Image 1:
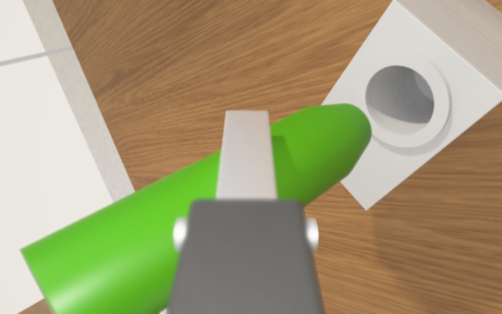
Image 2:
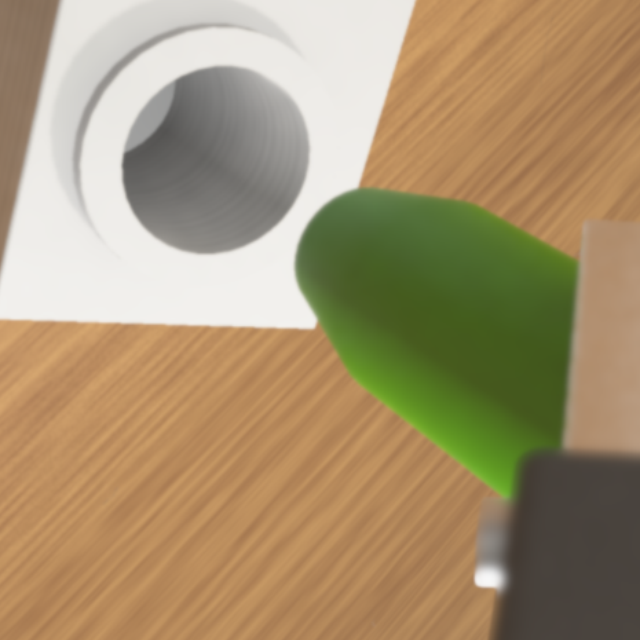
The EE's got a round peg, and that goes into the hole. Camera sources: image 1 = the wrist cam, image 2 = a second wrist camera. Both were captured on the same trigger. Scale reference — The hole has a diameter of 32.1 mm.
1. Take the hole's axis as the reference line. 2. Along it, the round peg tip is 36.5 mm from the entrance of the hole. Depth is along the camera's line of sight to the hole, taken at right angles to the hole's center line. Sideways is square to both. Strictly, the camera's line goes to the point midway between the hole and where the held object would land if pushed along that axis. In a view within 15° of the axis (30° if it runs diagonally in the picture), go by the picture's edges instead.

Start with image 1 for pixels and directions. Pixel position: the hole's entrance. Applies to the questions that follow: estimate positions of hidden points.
(397, 101)

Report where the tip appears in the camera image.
(348, 127)

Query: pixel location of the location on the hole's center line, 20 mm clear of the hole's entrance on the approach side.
(372, 116)

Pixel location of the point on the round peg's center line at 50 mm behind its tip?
(255, 184)

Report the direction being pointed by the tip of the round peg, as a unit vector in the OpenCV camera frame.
[0.72, -0.39, 0.57]

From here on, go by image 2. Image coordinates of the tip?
(356, 252)

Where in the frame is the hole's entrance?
(222, 163)

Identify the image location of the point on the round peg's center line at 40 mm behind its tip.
(543, 376)

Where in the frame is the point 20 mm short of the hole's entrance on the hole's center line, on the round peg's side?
(289, 207)

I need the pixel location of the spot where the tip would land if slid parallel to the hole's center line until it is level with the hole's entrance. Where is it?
(226, 167)

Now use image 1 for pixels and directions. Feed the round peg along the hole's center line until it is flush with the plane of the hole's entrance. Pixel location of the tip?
(396, 99)

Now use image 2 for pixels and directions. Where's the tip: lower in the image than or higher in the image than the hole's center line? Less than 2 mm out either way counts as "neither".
neither

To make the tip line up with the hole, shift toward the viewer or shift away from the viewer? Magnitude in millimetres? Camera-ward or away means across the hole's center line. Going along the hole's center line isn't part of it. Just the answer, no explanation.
Toward, 1.0 mm

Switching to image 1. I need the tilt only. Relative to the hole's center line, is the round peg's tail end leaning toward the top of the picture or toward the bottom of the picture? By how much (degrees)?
Down, 0.5°
